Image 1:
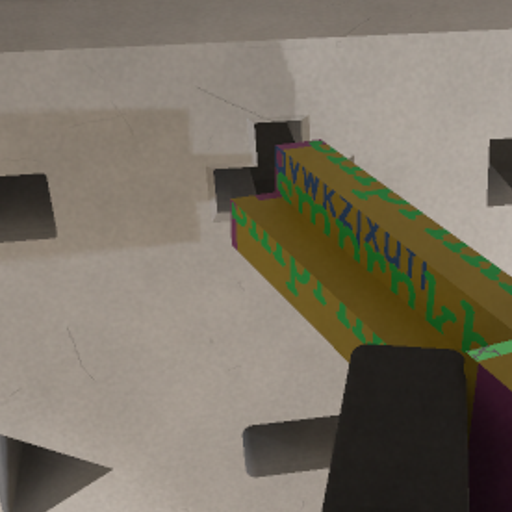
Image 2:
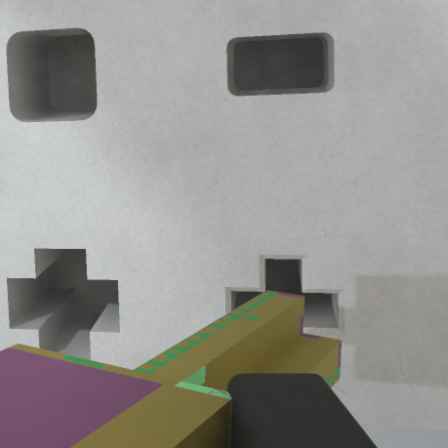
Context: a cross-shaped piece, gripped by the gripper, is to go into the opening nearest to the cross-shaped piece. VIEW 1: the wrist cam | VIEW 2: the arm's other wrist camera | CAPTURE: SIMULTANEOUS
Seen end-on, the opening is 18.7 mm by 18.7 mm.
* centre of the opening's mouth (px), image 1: (282, 189)
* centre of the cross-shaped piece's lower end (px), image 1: (297, 211)
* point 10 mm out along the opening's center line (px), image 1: (291, 215)
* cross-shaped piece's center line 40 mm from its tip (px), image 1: (468, 357)
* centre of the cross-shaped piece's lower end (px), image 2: (282, 348)
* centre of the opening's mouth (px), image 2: (284, 311)
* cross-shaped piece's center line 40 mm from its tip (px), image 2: (180, 431)
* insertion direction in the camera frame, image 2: [0.26, -0.12, 0.96]
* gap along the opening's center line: 13.9 mm
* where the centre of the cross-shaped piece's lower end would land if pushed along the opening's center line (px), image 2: (281, 322)
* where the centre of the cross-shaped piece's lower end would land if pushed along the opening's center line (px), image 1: (284, 174)
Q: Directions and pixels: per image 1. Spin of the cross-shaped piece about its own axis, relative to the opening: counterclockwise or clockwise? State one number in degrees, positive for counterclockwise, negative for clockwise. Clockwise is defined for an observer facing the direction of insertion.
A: -3
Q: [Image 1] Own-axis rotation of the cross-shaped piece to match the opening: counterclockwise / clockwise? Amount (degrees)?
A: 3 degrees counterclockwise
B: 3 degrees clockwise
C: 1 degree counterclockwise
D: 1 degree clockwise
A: A
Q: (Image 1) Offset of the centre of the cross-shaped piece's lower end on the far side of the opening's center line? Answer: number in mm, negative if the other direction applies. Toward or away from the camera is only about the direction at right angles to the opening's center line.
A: -1.9
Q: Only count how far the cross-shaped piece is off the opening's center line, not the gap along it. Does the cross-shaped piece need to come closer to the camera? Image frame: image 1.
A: No.
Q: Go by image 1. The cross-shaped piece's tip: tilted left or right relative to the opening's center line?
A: left
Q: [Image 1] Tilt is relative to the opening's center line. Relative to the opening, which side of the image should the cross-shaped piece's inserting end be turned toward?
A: Right
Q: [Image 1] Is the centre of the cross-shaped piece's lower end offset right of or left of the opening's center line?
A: right
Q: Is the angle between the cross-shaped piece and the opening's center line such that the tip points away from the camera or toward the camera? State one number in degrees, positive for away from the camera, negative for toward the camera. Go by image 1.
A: -8
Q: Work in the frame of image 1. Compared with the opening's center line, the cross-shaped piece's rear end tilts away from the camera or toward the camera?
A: away
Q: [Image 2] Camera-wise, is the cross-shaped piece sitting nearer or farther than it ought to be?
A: farther
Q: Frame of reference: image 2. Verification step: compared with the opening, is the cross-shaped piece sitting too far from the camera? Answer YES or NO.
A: YES
